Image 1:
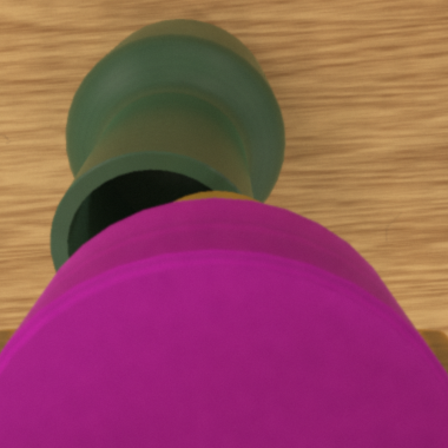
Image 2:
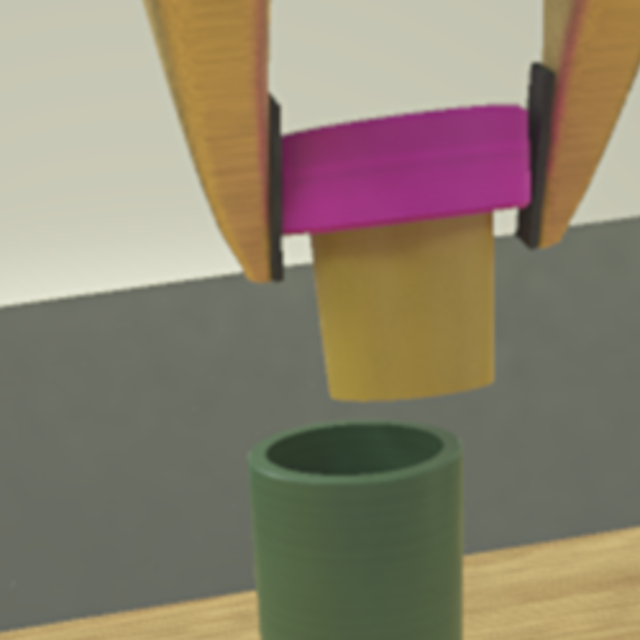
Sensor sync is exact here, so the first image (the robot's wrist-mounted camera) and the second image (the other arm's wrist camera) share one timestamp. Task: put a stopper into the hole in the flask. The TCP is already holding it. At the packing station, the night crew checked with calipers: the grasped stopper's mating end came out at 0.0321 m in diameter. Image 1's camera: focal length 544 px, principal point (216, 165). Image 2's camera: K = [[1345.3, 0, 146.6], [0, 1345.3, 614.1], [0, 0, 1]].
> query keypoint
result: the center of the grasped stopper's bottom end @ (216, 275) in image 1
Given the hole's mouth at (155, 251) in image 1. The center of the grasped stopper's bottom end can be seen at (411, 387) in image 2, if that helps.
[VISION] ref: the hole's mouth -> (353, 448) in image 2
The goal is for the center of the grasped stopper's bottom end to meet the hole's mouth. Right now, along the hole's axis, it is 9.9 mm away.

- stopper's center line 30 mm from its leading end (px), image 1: (216, 382)
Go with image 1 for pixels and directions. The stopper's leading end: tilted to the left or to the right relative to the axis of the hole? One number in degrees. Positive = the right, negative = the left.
1
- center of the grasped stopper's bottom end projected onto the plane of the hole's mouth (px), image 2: (411, 439)
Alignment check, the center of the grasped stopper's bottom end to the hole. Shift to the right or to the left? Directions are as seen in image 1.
left
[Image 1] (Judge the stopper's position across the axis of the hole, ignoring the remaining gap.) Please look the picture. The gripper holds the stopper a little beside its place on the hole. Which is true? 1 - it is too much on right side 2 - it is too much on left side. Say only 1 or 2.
1
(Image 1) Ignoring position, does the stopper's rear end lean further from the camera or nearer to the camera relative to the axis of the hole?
nearer
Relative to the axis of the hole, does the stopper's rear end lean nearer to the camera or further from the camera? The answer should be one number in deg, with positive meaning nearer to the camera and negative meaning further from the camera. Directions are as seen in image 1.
8
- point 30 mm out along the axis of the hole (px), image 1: (134, 361)
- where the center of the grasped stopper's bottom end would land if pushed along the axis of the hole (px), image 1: (216, 246)
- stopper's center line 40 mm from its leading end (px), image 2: (396, 160)
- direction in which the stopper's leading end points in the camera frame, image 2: [0.12, 0.96, 0.27]
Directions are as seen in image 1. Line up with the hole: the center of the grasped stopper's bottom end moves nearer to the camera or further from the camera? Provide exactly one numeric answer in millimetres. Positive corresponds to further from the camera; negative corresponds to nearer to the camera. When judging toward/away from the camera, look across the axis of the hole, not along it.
2
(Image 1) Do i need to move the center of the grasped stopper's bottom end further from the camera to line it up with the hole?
yes
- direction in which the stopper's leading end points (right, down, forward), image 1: [0.00, -0.22, 0.98]
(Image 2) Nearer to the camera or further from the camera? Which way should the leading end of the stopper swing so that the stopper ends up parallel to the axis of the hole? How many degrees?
further, 7 degrees
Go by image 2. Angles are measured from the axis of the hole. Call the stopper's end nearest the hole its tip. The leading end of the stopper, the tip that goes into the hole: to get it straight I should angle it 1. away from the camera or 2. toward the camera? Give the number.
1
